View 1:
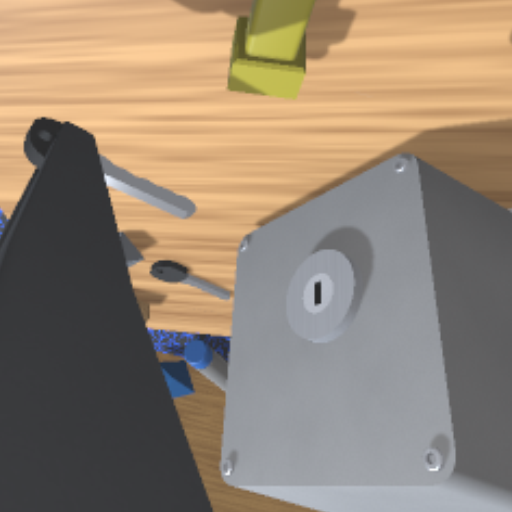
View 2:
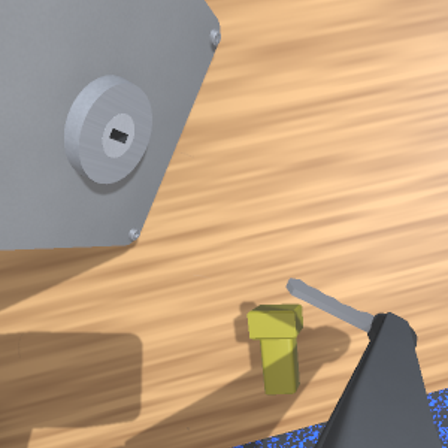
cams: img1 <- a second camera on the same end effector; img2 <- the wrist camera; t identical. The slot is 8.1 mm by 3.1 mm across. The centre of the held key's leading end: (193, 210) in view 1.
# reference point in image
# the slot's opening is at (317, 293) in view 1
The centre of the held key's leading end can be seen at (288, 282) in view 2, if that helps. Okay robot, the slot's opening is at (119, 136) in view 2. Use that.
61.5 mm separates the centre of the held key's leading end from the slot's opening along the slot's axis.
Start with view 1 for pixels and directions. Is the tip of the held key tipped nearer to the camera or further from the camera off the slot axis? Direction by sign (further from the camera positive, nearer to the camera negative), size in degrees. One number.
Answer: 0
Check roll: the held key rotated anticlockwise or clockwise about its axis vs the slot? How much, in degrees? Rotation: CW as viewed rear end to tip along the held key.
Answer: anticlockwise, 22 degrees
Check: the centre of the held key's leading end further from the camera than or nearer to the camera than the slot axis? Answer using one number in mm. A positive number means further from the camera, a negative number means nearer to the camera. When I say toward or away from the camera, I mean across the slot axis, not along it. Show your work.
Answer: View 1: tip at (193, 210), slot at (317, 293)
View 2: tip at (288, 282), slot at (119, 136)
Let g be the gap along the axis, d the offset away from view 1's camera, and s the offset downward in view 1
s ≈ -7.2 mm
In view 1 it looks 37.9 mm out along the axis: 0.77 g + 0.64 d + 0.01 s = 37.9
In view 2 it looks 16.5 mm across the axis (down is positive): -0.87 d - 0.48 s = 16.5
Solving: g = 61.8 mm, d = -15.0 mm
Answer: -15.0
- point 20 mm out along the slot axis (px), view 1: (271, 272)
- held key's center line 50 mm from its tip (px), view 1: (27, 134)
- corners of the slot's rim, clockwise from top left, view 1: (314, 283), (321, 280), (321, 303), (314, 305)
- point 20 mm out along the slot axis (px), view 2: (186, 172)
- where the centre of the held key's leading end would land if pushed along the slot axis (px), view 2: (95, 185)
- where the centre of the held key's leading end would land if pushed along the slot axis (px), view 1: (356, 285)
